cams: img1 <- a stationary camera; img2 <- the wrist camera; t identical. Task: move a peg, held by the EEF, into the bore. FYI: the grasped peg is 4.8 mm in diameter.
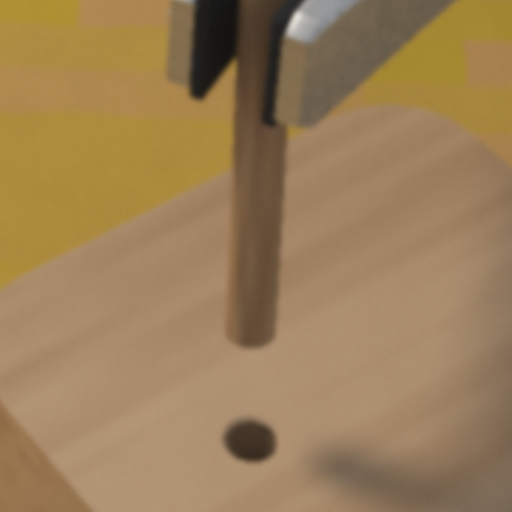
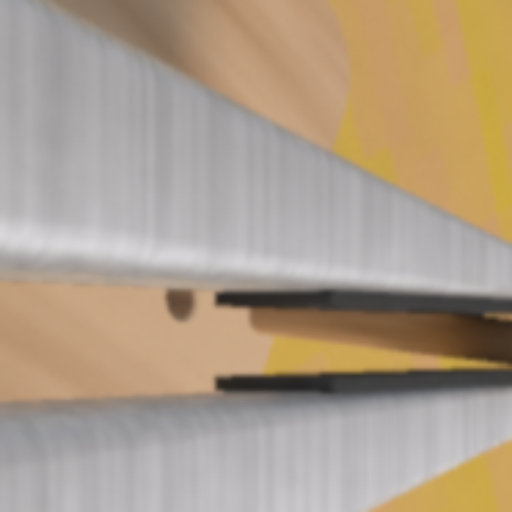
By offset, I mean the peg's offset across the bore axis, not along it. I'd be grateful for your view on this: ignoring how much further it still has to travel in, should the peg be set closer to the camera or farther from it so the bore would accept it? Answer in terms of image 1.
closer
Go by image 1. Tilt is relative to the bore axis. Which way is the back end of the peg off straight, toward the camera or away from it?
Away from the camera, by 11°.
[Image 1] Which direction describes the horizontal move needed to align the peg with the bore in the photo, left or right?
Right
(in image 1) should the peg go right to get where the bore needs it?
yes
